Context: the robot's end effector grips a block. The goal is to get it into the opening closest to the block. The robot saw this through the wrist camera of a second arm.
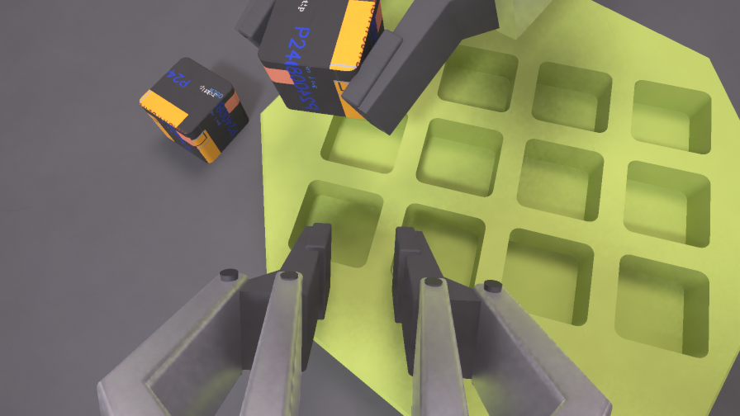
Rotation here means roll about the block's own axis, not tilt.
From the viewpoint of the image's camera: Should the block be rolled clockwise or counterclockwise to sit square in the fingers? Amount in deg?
Clockwise, 27 degrees
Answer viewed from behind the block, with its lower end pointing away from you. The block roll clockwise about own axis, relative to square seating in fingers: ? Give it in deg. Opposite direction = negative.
-27
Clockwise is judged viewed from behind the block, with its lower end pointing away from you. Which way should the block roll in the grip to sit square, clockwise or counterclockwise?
Clockwise
